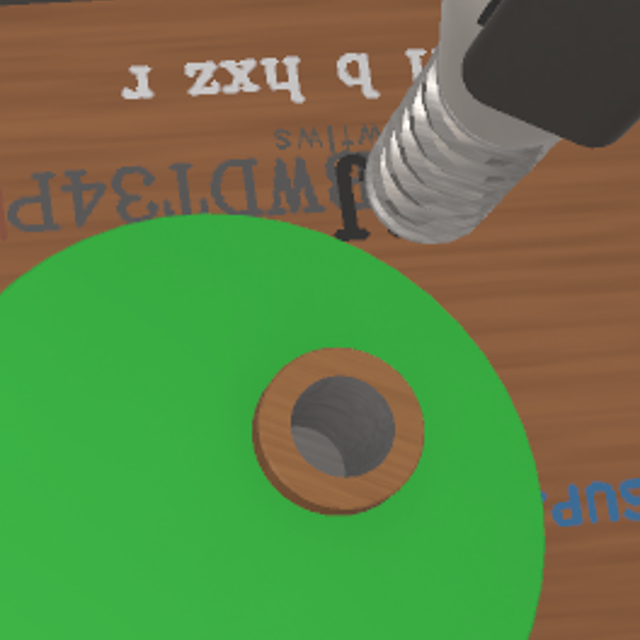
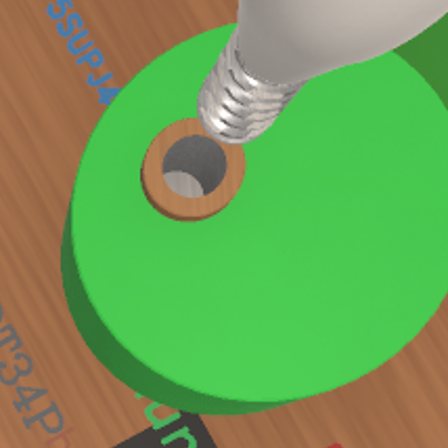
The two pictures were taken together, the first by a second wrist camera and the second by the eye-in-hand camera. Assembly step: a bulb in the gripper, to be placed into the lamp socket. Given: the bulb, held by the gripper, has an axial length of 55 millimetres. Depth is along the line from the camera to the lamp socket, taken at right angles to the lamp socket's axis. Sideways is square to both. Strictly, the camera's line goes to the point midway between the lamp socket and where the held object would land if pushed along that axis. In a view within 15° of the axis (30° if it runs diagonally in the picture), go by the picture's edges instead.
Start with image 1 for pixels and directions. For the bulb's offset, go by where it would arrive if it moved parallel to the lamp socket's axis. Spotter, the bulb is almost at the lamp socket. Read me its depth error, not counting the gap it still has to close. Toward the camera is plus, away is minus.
-2.1 mm
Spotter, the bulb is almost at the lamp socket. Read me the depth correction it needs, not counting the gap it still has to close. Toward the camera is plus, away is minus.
+2.1 mm
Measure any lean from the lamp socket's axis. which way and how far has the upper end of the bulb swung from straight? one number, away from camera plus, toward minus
-5°
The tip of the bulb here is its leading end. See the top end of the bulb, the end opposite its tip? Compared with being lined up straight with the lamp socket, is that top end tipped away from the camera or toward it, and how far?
Toward the camera, 5 degrees.
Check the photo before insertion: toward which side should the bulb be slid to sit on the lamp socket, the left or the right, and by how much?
The right, 13.5 mm
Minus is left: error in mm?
-13.5 mm
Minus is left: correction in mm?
13.5 mm
